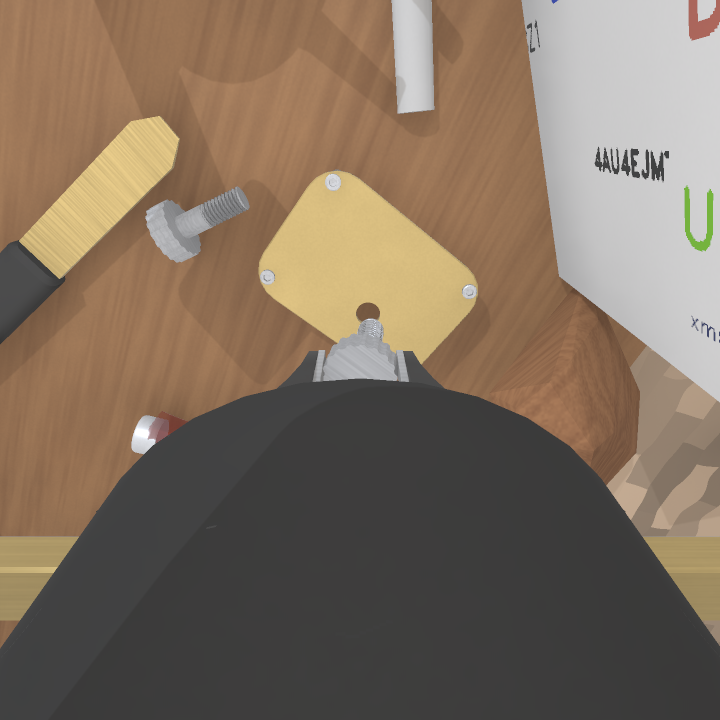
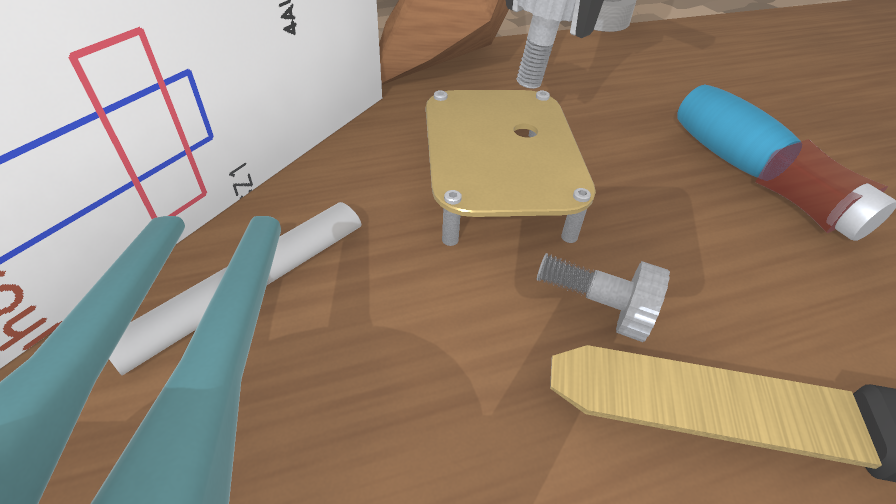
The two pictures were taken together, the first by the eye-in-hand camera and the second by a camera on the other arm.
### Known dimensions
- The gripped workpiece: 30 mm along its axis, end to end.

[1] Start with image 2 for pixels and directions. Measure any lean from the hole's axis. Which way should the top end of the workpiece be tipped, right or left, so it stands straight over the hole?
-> It should be tipped left.
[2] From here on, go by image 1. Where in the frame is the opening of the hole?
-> (368, 314)
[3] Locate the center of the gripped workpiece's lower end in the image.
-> (371, 329)
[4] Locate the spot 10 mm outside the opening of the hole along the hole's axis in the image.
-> (367, 324)
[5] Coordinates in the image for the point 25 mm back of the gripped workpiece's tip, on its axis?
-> (361, 369)
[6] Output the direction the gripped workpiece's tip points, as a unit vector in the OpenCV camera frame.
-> [0.12, -0.48, 0.87]
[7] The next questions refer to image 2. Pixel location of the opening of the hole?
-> (525, 130)
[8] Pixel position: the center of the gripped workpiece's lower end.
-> (528, 82)
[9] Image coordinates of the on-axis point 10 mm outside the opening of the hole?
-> (530, 103)
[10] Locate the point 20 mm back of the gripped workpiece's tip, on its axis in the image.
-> (546, 16)
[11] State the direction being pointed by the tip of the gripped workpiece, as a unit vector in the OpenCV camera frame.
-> [-0.13, 0.66, 0.74]
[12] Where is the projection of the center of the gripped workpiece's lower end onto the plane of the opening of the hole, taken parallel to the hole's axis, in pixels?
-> (520, 130)
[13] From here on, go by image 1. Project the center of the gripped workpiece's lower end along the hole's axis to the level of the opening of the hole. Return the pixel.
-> (371, 310)
